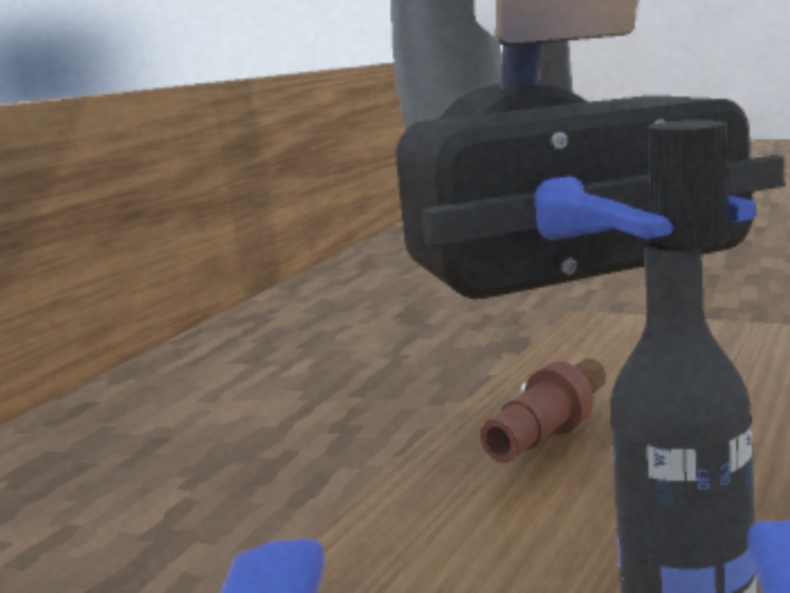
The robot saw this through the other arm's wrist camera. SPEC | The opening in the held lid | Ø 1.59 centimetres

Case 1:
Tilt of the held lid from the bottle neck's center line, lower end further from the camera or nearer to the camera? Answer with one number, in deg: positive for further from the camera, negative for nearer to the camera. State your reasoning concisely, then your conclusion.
If it were straight, the held lid would be seen about 76° from end-on
It's seen about 76° from end-on
Its upper end leans 76 - 76 = 0°
Answer: 0
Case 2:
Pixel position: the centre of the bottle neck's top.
[672, 243]
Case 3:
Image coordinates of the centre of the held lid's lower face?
[690, 239]
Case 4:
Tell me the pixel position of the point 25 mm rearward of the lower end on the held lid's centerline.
[687, 143]
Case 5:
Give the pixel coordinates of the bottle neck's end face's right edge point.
[701, 242]
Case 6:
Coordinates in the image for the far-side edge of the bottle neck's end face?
[672, 237]
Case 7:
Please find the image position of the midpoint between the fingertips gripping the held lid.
[705, 220]
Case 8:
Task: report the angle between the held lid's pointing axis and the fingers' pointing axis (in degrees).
91 deg
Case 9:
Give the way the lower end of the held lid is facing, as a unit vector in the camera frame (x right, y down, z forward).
[0.05, 0.99, 0.15]
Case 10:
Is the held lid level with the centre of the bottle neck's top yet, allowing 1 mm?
yes
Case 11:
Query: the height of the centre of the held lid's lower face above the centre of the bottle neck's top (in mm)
0.7 mm
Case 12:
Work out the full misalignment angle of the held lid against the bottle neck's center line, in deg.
1 deg
